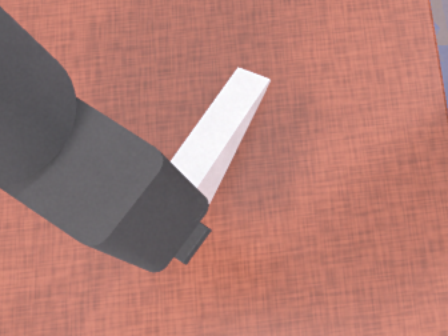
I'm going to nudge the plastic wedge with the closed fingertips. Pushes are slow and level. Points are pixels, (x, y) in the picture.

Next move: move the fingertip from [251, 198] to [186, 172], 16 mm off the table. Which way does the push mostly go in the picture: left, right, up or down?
left

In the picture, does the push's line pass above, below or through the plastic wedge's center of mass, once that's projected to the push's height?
Below it

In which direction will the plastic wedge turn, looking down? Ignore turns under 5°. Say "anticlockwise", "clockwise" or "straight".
clockwise
